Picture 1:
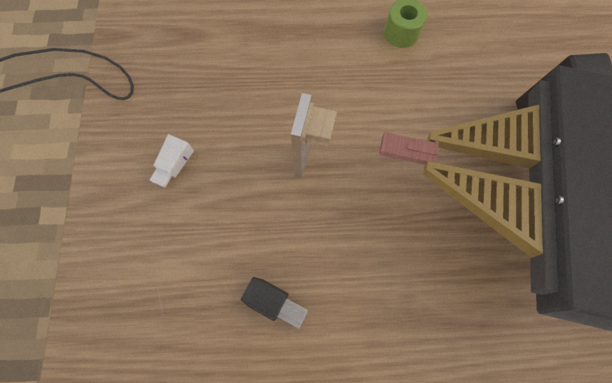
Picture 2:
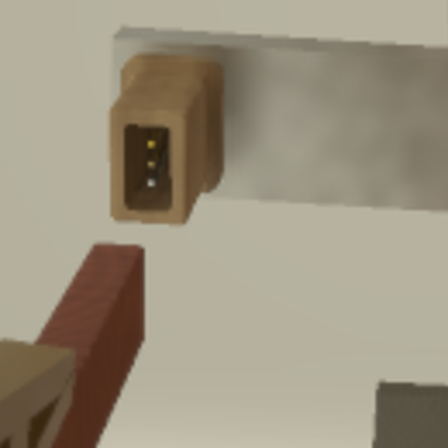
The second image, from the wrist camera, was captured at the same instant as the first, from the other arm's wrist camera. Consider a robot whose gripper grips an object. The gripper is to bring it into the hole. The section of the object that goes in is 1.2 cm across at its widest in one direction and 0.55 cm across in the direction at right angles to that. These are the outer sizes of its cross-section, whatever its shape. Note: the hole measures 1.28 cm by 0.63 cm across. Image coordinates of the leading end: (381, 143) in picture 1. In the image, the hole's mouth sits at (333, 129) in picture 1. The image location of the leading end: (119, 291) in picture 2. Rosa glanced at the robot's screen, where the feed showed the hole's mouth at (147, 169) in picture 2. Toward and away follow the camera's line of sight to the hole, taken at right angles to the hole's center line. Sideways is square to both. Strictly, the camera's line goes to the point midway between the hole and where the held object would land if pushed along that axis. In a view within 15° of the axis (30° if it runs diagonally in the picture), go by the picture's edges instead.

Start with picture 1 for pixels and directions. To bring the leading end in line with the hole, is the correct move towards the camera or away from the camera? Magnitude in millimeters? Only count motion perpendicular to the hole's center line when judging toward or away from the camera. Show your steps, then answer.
Picture 1: leading end at (381, 143), hole at (333, 129)
Picture 2: leading end at (119, 291), hole at (147, 169)
Let g be the gap along the axis, d the offset away from picture 1's camera, and s the offset downward in picture 1
s ≈ 1.9 mm
In picture 1 it looks 27.7 mm out along the axis: 1.0 g + 0.03 d = 27.7
In picture 2 it looks 12.6 mm out along the axis: 0.52 g - 0.68 d + 0.51 s = 12.6
Solving: g = 27.6 mm, d = 4.0 mm
Answer: towards, 4.0 mm
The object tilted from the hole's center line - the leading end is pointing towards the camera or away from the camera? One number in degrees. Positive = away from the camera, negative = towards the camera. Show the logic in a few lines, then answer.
If it were straight, the object would be seen about 96° from end-on
It's seen about 96° from end-on
Its rear end leans 96 - 96 = 0°
Answer: 0
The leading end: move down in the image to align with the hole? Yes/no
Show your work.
Leading end at (381, 143), hole at (333, 129)
Gap along the axis ≈ 27.6 mm
Pushed straight in, it lands at (332, 132)
Its miss has a component of 3.5 px down in the image
Scale that way ≈ 1.85 px/mm
Offset = 3.5 / 1.85 = 1.9 mm
Answer: no
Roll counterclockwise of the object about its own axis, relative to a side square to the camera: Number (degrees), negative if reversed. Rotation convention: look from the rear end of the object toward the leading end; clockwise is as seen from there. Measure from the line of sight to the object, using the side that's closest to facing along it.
-26
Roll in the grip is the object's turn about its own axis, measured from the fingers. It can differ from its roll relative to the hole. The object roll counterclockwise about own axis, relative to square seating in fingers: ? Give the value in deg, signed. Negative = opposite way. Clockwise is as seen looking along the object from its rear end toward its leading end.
6
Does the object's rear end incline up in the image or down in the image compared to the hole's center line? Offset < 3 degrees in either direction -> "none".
none
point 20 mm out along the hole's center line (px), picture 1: (369, 137)
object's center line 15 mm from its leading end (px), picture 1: (408, 149)
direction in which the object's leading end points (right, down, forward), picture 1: [-0.97, -0.22, 0.07]
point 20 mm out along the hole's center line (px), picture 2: (101, 250)
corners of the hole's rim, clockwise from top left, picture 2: (123, 123), (171, 126), (171, 213), (124, 210)
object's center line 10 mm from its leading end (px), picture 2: (89, 350)
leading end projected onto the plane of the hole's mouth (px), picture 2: (180, 170)
